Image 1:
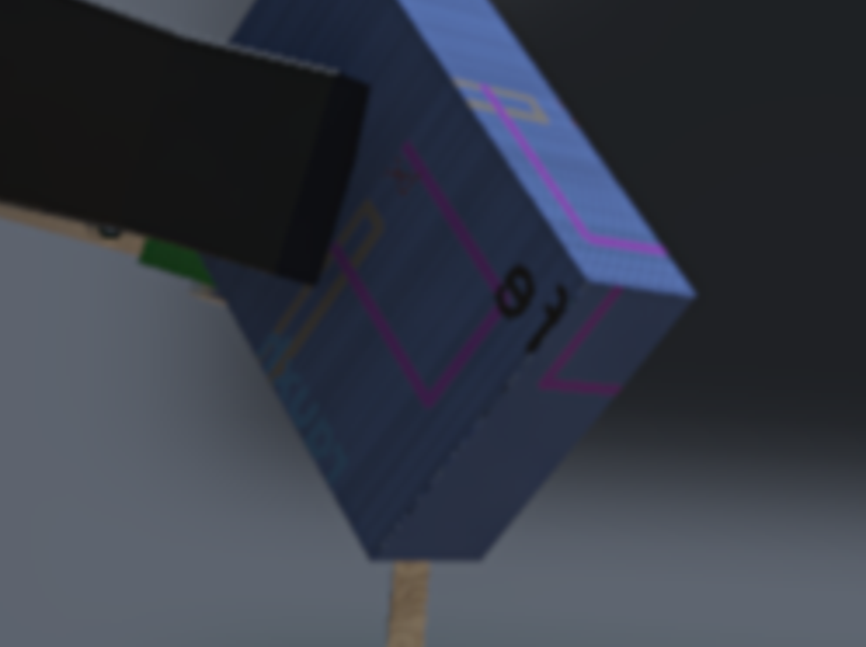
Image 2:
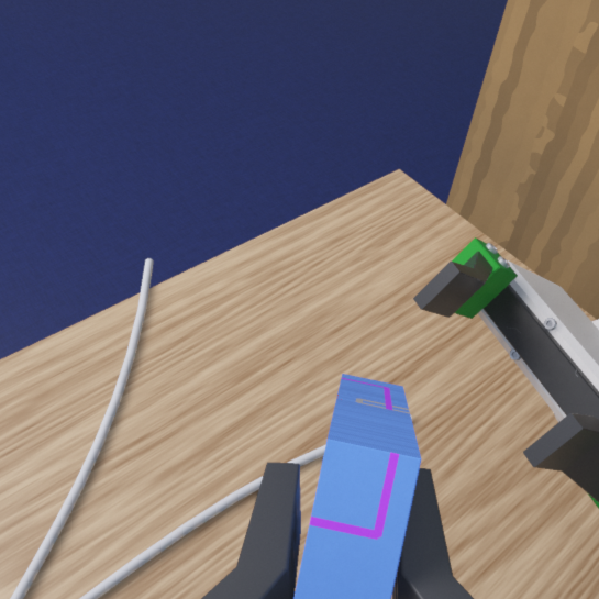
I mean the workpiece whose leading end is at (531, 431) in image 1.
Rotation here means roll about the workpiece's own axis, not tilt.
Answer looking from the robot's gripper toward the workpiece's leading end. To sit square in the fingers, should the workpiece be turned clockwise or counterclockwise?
Counterclockwise

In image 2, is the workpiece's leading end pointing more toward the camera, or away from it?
Away

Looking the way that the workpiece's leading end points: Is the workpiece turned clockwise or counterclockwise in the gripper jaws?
Clockwise

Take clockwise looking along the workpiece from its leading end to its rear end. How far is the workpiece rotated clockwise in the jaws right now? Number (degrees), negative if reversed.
-9
